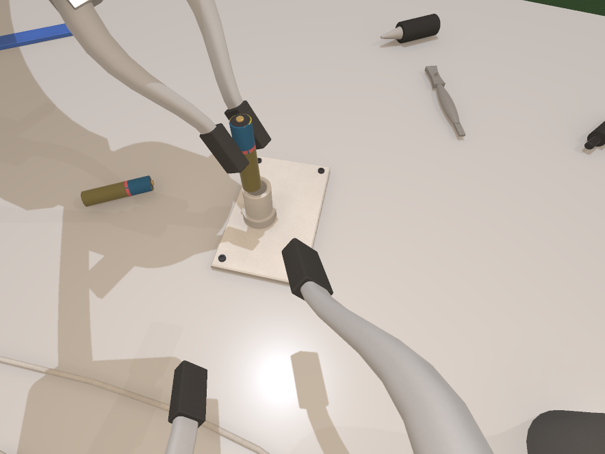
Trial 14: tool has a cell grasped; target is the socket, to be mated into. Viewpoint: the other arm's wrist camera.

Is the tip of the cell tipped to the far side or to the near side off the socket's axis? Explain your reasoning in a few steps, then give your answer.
If it were straight, the cell would be seen about 40° from end-on
It's seen about 44° from end-on
Its back end leans 44 - 40 = 4° to the far side, so its tip points to the near side
=> near side
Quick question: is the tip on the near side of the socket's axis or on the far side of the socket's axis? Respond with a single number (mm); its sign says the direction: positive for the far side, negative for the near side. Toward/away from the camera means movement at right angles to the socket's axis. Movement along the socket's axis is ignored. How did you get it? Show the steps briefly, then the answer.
Tip at [251, 185], socket at [256, 186]
Gap along the axis ≈ 4.9 mm
Pushed straight in, it lands at [252, 191]
Its miss has a component of 4.0 px to the near side
Scale that way ≈ 1.38 px/mm
Offset = 4.0 / 1.38 = 2.9 mm
=> -2.9
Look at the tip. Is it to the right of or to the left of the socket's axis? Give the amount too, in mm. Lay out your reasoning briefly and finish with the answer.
Tip at [251, 185], socket at [256, 186]
Gap along the axis ≈ 4.9 mm
Pushed straight in, it lands at [252, 191]
Its miss has a component of 4.2 px left
Scale that way ≈ 1.78 px/mm
Offset = 4.2 / 1.78 = 2.4 mm
=> left, 2.4 mm
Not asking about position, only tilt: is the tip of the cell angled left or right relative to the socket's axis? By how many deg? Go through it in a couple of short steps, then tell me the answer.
Tip at [251, 185]
30 mm back along its center line: [244, 143]
If it were straight, that would be at [246, 146]
The difference has a component of 1.7 px left
At about 2.06 px/mm, that's 1.7 / 2.06 = 0.8 mm
Its back end leans asin(0.8 / 30) = 2° that way, so its tip points right
=> right, 2°
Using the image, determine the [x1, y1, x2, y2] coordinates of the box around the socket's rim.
[246, 178, 266, 194]
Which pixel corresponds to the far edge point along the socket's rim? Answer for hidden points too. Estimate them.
[255, 179]
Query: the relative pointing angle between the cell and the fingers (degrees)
32°
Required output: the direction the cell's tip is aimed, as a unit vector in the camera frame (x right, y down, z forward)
[0.07, 0.62, 0.78]
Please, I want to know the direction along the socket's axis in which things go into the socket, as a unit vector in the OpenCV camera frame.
[0.04, 0.57, 0.82]
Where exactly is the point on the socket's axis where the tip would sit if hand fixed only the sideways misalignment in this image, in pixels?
[255, 181]
